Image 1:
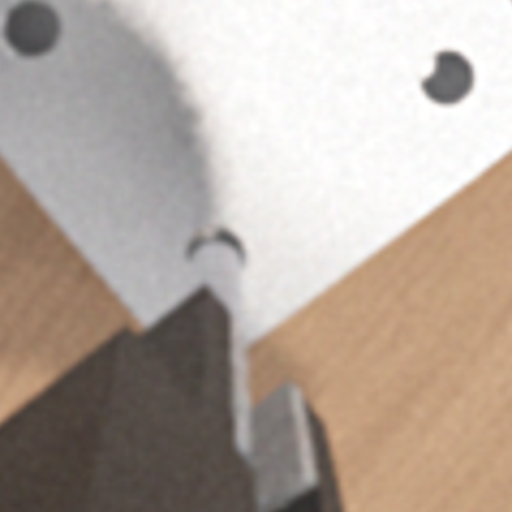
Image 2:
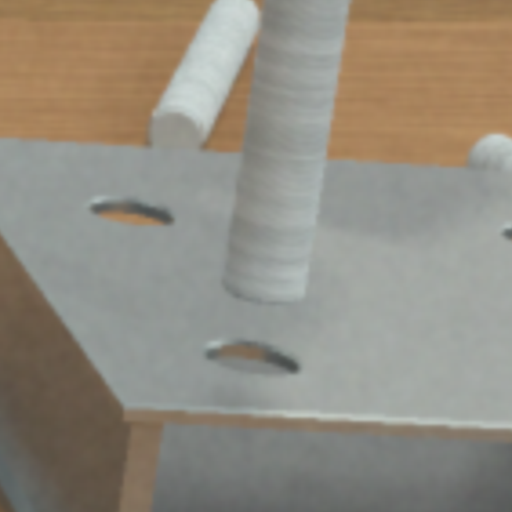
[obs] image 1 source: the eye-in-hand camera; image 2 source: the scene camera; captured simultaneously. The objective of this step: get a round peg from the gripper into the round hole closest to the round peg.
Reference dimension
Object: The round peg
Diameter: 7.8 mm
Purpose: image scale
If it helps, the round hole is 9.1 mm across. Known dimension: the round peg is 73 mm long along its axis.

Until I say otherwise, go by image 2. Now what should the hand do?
It's lined up and straight, so guide it straight in.
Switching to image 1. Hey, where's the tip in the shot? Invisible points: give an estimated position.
x=215, y=266
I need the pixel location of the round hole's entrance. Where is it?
x=215, y=256
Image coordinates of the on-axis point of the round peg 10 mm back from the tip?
x=215, y=284
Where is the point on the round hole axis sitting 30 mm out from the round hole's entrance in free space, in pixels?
x=215, y=314
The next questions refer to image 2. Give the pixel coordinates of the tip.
x=262, y=294
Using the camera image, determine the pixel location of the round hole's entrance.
x=252, y=357
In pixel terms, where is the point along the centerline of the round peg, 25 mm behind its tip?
x=300, y=40
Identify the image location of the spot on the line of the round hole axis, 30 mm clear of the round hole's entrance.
x=299, y=54
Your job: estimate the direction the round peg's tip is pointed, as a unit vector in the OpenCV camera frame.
[-0.10, 0.96, 0.25]
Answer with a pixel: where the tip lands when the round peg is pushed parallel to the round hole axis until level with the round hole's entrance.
x=252, y=357
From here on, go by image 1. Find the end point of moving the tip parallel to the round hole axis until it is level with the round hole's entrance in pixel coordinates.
x=215, y=255
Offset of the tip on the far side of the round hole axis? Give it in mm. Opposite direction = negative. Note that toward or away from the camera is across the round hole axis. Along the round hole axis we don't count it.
0.0
